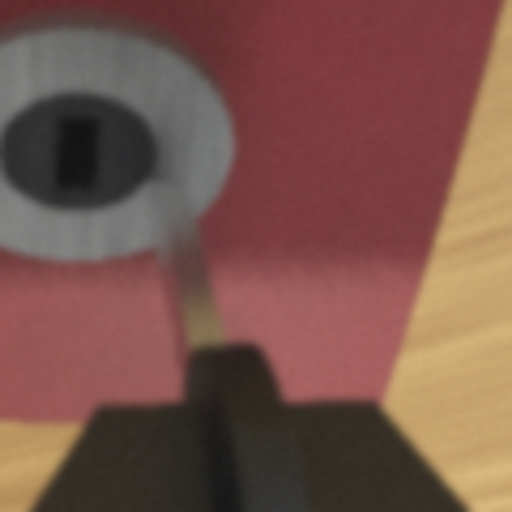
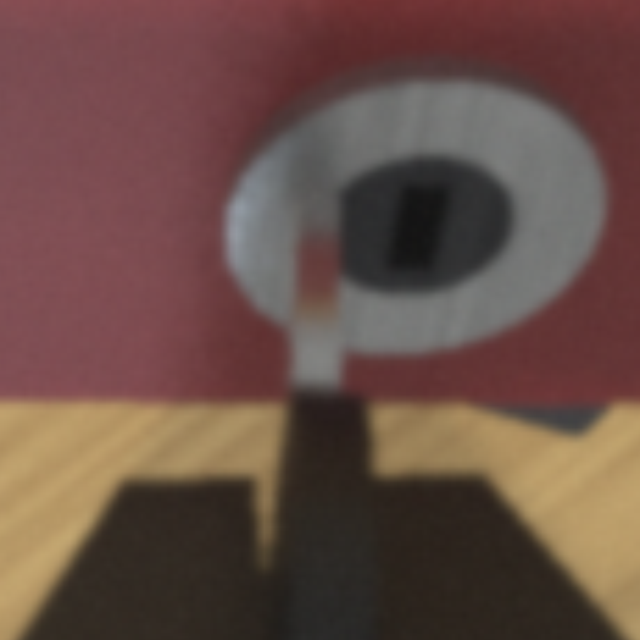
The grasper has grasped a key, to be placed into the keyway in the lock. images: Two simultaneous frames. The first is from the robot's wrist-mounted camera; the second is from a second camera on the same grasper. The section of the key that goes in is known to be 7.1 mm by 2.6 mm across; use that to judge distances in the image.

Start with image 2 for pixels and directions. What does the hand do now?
Swing the key's rear end 6° right, pivoting on its tip. Move the key 6.1 mm right and 5.3 mm away from the camera. Then slide it straight in.

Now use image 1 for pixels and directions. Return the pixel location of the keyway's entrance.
(77, 154)

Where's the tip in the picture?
(164, 190)

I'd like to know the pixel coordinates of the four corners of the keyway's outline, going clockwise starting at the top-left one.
(57, 116), (99, 117), (96, 189), (55, 189)

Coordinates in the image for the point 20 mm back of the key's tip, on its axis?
(204, 379)

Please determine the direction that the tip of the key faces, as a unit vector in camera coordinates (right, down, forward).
[-0.10, -0.68, 0.73]

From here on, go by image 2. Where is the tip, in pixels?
(315, 190)

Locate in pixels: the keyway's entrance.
(417, 228)

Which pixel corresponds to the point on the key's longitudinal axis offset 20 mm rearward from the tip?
(312, 437)

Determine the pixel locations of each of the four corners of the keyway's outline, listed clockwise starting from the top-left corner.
(401, 184), (453, 185), (433, 269), (384, 269)

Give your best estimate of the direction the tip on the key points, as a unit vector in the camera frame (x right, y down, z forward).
[0.10, -0.69, 0.72]

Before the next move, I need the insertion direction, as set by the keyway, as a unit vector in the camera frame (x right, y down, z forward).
[0.00, -0.69, 0.73]

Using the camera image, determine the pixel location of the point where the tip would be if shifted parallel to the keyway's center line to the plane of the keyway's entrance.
(314, 186)

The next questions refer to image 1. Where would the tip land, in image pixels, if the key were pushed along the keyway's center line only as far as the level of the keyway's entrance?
(163, 187)

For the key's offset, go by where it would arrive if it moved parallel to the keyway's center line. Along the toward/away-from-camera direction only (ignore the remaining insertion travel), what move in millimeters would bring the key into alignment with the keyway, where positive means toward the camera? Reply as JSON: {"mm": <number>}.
{"mm": 4.1}

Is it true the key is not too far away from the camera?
No
